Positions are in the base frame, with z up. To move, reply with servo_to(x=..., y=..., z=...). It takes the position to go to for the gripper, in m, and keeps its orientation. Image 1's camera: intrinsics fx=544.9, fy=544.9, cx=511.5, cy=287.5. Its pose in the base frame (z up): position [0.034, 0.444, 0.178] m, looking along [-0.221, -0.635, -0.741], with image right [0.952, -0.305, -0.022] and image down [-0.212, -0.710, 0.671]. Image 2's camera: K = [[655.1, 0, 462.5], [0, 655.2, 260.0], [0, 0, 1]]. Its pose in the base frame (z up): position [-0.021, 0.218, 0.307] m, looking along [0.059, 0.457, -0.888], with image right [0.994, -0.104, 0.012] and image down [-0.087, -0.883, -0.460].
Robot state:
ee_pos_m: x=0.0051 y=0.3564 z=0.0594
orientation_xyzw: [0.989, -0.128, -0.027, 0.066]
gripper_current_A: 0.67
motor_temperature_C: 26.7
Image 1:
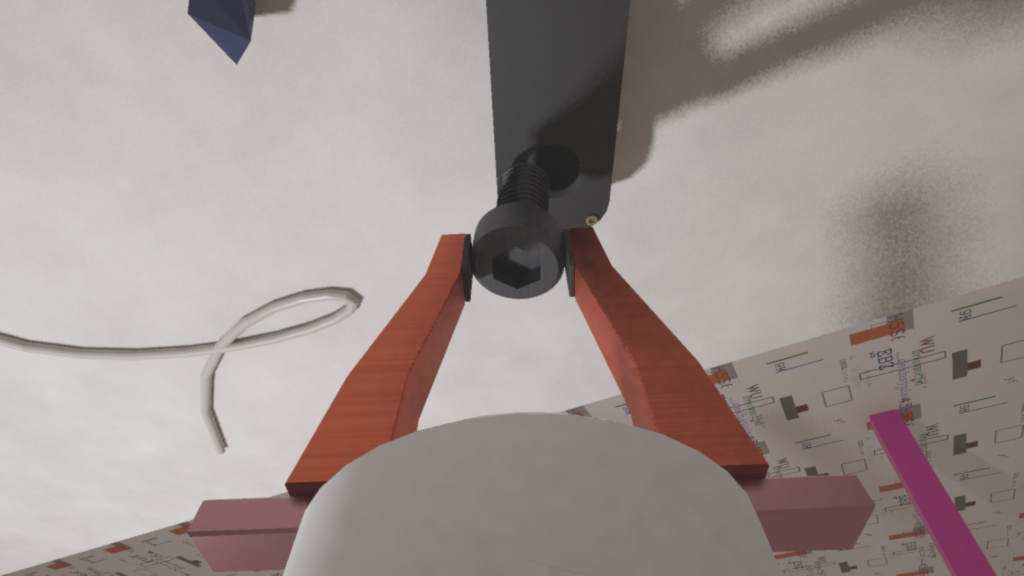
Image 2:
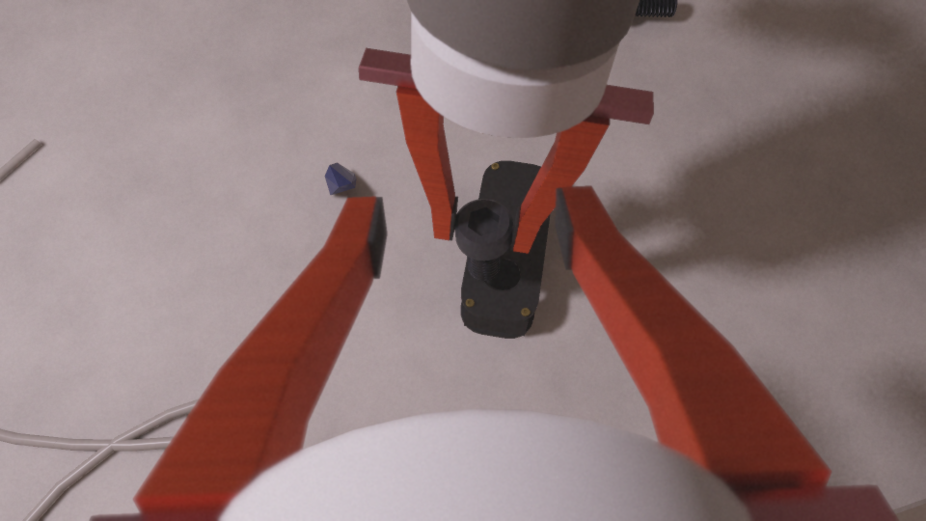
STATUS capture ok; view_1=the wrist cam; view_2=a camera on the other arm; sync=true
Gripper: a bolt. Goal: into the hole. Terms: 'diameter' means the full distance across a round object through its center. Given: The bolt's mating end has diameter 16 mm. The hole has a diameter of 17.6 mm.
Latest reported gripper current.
0.67 A
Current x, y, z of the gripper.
x=0.0051 y=0.3564 z=0.0594
